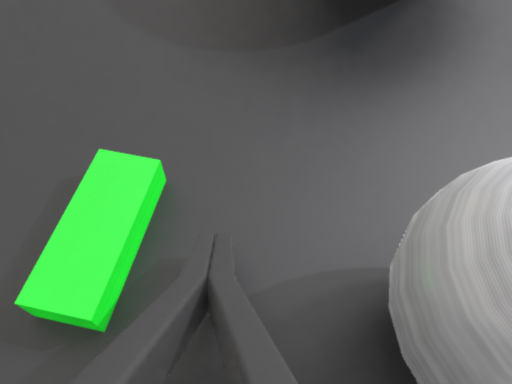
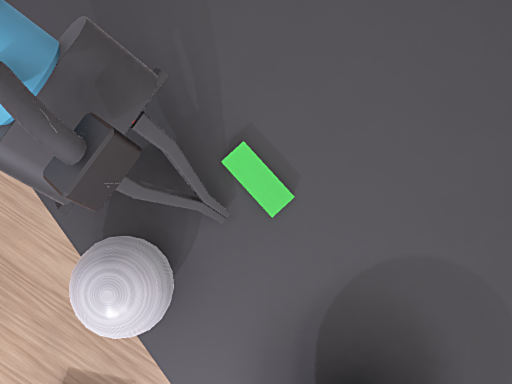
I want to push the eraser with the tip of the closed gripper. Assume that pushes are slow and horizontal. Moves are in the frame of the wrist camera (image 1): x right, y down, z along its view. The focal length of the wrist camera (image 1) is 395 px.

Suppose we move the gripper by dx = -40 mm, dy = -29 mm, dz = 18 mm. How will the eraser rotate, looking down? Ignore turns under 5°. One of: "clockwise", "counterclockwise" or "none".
counterclockwise

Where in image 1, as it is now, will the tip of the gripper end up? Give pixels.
(106, 161)

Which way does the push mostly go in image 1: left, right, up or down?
left

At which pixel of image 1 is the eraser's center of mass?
(101, 232)

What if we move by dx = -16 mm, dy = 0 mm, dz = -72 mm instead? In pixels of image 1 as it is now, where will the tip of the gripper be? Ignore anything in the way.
(30, 335)

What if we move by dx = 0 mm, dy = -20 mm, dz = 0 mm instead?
(215, 185)

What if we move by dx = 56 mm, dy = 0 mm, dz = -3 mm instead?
(400, 251)
